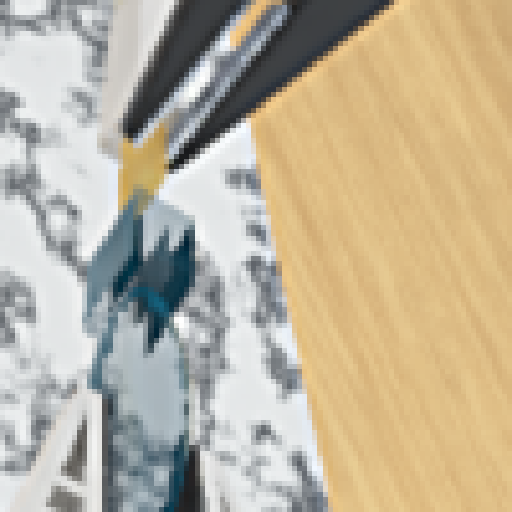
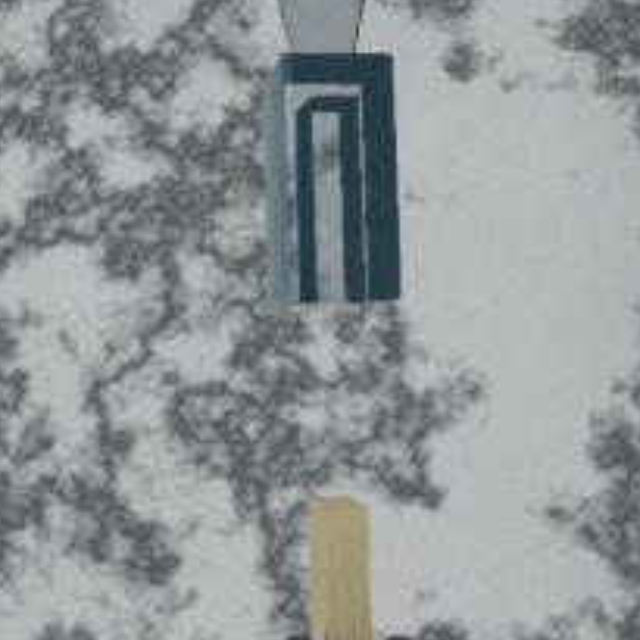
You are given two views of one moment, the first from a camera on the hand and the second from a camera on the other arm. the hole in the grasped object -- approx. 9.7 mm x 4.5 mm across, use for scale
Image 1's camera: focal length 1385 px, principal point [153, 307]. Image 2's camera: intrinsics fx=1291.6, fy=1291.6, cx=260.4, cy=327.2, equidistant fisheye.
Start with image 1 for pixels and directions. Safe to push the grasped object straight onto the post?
Yes. It's lined up and straight, so push it straight on.
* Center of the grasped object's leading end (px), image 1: [140, 241]
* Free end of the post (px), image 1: [141, 194]
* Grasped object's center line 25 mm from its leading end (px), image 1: [139, 313]
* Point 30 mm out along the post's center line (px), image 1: [139, 270]
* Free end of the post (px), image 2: [337, 502]
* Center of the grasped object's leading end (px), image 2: [331, 303]
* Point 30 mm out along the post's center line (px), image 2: [328, 191]
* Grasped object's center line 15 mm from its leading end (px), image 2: [326, 148]
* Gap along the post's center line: 19.2 mm
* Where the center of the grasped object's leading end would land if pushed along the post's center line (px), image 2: [337, 502]
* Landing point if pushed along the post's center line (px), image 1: [141, 194]
